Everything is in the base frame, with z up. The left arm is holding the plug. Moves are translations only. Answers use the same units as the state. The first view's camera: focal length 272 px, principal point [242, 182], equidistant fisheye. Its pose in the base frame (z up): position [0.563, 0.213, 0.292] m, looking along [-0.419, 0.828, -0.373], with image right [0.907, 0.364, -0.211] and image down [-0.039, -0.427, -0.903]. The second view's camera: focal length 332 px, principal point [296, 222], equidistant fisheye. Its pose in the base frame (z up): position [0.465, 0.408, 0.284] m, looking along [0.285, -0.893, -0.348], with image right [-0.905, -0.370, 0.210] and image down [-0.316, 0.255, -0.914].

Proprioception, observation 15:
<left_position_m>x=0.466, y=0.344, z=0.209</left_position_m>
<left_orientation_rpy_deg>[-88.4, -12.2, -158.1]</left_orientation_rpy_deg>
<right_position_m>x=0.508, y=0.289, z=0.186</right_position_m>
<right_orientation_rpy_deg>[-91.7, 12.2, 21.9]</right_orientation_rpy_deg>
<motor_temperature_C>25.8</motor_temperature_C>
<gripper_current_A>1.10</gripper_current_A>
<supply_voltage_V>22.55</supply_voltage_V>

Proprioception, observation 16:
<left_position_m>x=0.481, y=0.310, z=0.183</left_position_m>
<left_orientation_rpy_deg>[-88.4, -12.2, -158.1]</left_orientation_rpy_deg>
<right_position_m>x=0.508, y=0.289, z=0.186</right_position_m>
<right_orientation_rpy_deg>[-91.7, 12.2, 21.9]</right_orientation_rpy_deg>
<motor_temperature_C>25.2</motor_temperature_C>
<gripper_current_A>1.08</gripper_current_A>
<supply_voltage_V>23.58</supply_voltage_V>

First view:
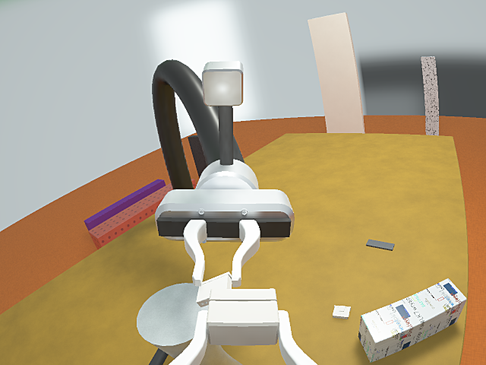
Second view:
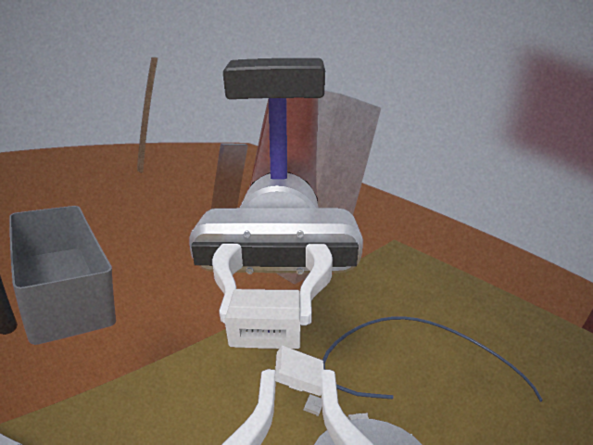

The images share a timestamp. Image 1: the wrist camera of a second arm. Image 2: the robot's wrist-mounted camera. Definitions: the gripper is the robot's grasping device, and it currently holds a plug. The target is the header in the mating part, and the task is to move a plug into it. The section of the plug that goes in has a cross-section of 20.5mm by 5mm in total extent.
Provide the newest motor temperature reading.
25.2 C
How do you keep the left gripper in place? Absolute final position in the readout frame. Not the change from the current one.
x=0.481, y=0.310, z=0.183
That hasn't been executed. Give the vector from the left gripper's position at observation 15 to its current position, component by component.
x=0.015, y=-0.034, z=-0.026
